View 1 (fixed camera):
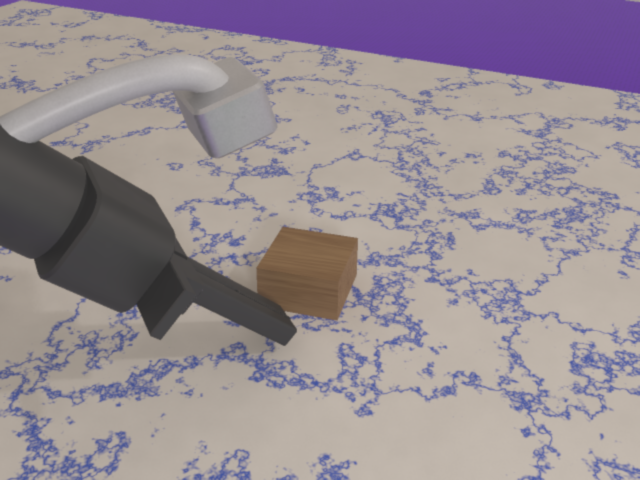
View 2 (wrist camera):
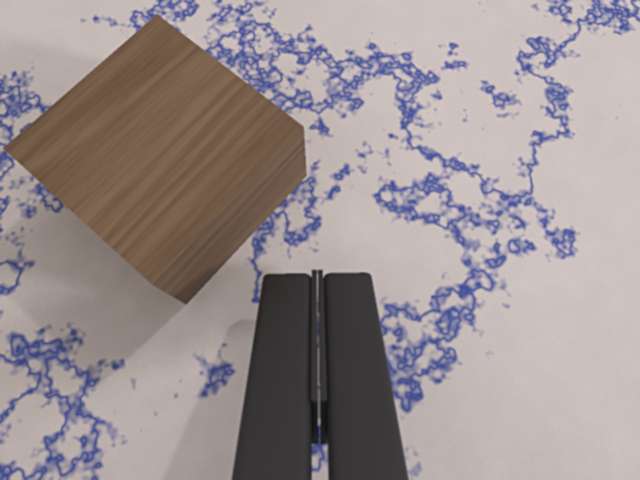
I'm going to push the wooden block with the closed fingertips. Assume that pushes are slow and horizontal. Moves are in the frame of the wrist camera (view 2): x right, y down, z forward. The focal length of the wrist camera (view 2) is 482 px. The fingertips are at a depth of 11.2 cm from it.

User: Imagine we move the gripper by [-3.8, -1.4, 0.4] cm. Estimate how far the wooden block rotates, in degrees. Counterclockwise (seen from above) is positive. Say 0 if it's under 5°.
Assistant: -38

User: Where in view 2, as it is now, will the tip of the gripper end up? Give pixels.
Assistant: [158, 229]

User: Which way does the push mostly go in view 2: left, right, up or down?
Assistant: left
